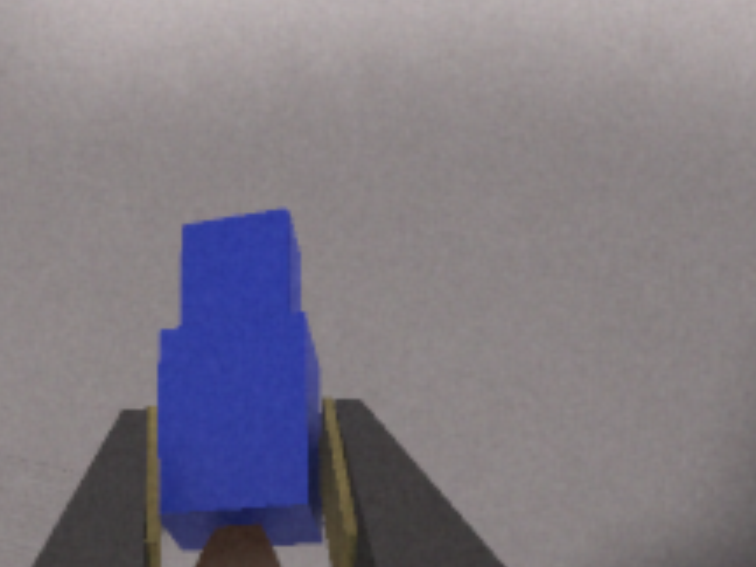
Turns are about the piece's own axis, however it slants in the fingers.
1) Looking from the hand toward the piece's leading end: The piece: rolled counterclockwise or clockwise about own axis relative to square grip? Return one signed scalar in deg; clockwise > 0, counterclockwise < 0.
-13

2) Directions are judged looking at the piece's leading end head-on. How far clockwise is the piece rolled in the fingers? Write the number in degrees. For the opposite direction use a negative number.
13

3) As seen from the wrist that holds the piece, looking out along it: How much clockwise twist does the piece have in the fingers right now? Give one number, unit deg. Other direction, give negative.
-13
